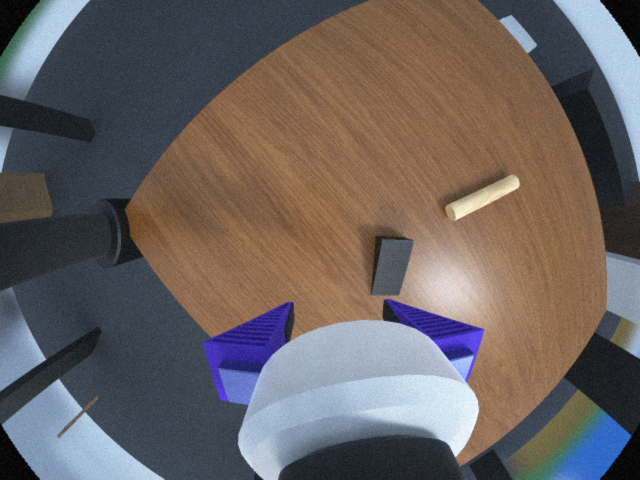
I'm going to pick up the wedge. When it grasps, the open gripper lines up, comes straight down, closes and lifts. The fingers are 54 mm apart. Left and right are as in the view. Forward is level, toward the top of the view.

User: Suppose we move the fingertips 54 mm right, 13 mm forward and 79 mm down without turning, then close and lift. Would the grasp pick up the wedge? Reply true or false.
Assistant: true

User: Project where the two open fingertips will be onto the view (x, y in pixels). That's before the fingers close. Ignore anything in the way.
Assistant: (361, 260) and (415, 258)

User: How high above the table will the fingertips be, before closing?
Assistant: 8 mm
